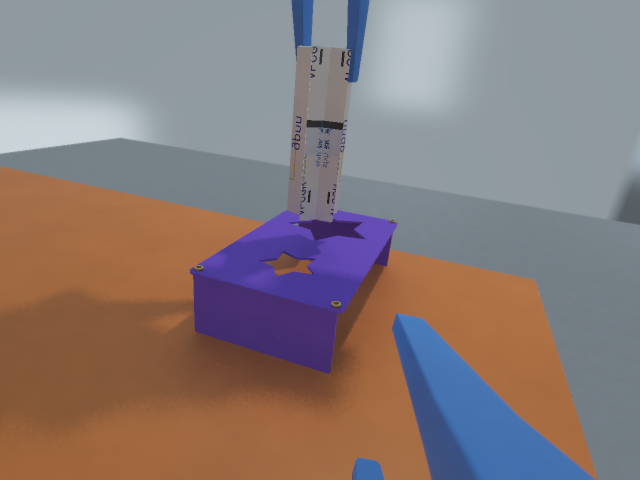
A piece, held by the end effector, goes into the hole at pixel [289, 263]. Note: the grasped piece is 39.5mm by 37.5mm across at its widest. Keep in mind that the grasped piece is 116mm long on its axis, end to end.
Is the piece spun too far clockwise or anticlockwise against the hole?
clockwise

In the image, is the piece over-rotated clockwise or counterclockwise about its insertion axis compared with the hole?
clockwise

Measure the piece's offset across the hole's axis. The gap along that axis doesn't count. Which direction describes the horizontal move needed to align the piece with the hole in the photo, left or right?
Left

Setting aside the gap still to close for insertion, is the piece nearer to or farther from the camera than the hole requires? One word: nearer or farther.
farther

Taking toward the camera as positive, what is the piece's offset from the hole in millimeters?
-42.0 mm
